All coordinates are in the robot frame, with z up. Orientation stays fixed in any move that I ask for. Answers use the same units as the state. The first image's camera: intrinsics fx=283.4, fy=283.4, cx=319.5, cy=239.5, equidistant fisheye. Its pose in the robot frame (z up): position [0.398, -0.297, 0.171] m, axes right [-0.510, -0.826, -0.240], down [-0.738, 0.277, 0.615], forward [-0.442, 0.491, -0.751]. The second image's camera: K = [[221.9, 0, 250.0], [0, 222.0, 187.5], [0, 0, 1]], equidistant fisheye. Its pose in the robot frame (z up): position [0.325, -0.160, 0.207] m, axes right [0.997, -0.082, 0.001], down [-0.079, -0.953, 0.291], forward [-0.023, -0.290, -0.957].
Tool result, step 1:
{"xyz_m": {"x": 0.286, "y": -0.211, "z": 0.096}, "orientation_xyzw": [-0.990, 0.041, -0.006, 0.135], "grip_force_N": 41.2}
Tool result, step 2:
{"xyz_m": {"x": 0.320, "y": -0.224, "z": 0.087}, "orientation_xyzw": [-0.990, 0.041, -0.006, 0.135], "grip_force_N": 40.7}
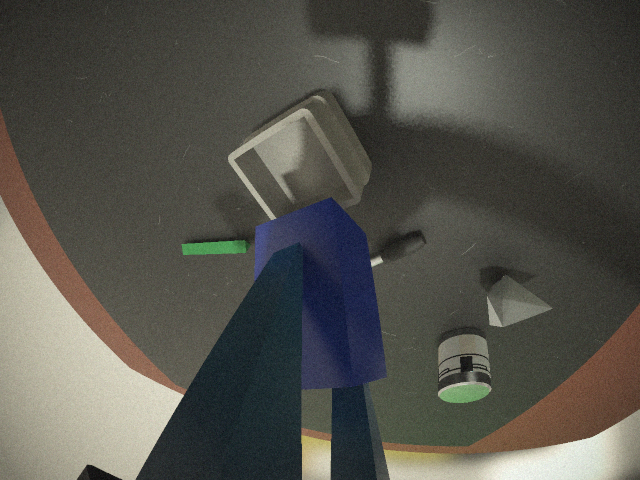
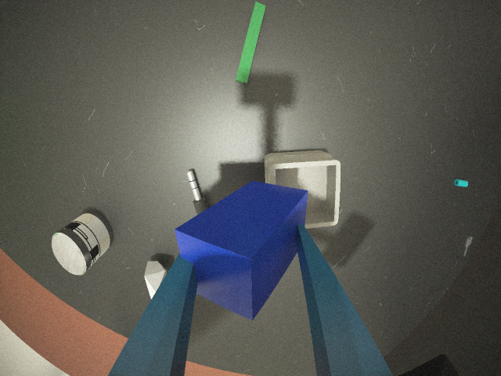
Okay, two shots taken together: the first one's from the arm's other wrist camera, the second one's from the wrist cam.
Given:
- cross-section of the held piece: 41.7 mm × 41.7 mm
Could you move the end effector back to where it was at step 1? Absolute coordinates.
{"x": 0.286, "y": -0.211, "z": 0.096}

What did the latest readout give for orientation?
[-0.990, 0.041, -0.006, 0.135]

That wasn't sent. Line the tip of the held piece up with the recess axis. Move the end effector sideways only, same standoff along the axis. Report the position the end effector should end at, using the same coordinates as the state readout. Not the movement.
{"x": 0.346, "y": -0.220, "z": 0.087}
